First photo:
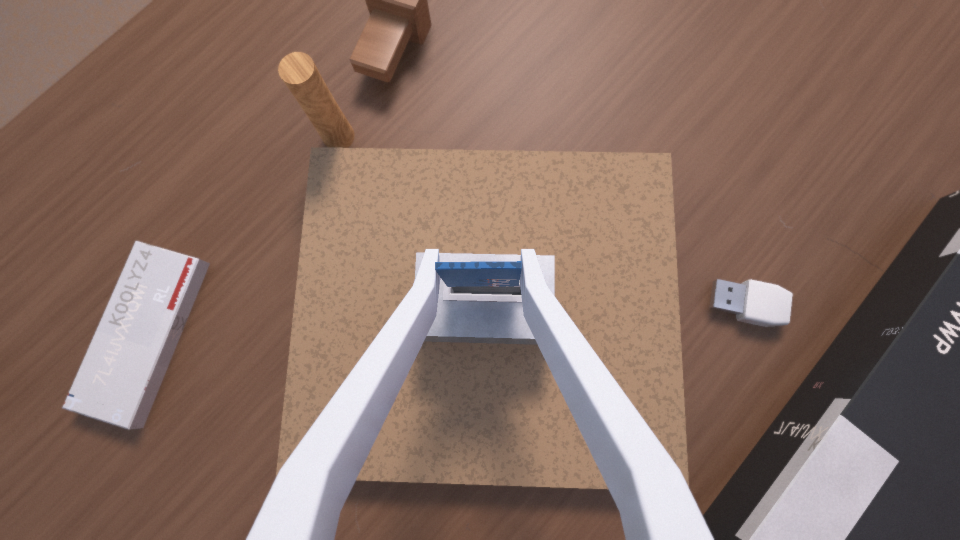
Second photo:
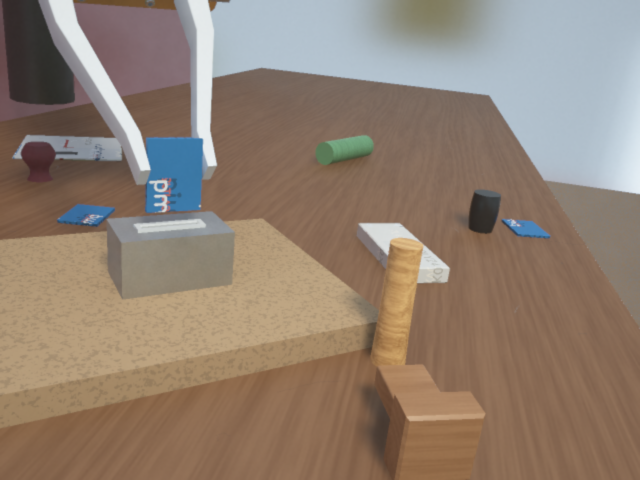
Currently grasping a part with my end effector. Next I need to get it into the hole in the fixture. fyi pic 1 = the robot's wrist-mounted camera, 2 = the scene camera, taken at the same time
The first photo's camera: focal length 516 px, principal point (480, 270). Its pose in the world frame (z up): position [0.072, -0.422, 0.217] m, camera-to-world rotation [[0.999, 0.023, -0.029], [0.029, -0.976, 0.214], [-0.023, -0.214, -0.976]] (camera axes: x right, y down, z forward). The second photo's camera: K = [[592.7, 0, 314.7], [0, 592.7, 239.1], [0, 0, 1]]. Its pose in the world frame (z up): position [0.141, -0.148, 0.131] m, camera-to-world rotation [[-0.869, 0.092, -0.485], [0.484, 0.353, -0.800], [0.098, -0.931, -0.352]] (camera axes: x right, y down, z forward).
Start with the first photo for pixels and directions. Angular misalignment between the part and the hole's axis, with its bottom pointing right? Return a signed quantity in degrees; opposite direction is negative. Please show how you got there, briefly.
Bottom at (482, 283)
30 mm back along its center line: (478, 266)
If it were straight, that would be at (481, 263)
The difference has a component of 2.7 px left
At about 3.57 px/mm, that's 2.7 / 3.57 = 0.8 mm
Its top leans asin(0.8 / 30) = 2° that way, so its bottom points right
=> 2

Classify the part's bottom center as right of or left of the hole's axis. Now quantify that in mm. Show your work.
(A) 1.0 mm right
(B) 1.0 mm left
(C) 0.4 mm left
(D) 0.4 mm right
Bottom at (482, 283), hole at (486, 289)
Gap along the axis ≈ 6.4 mm
Pushed straight in, it lands at (483, 287)
Its miss has a component of 2.8 px left
Scale that way ≈ 2.87 px/mm
Offset = 2.8 / 2.87 = 1.0 mm
=> B

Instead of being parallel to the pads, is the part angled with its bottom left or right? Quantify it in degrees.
3° right

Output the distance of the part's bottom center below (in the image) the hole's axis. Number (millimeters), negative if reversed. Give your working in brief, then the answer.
Bottom at (482, 283), hole at (486, 289)
Gap along the axis ≈ 6.4 mm
Pushed straight in, it lands at (483, 287)
Its miss has a component of 2.7 px up in the image
Scale that way ≈ 2.82 px/mm
Offset = 2.7 / 2.82 = 1.0 mm
=> -1.0

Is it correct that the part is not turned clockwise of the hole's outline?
Yes

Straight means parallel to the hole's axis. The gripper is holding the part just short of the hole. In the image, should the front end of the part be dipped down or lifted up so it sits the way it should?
down
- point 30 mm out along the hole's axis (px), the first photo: (484, 271)
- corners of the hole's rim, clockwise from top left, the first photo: (450, 284), (521, 286), (521, 294), (450, 292)
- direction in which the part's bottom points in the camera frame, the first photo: [0.05, 0.18, 0.98]
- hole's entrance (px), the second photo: (170, 224)
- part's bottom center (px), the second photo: (173, 210)
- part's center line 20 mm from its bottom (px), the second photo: (174, 165)
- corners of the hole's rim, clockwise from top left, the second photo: (140, 225), (196, 221), (198, 223), (142, 227)
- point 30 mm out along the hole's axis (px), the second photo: (171, 157)
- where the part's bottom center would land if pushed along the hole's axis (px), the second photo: (173, 224)

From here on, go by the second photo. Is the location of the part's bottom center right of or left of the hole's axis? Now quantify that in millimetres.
1.2 mm right

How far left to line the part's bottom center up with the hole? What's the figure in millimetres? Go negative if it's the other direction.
1.2
